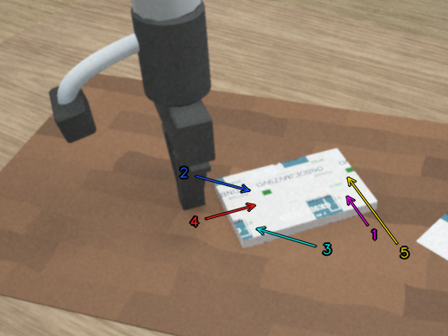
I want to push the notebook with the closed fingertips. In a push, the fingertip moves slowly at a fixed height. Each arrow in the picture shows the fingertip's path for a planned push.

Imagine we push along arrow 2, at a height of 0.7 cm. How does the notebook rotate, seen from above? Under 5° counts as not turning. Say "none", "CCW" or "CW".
CCW
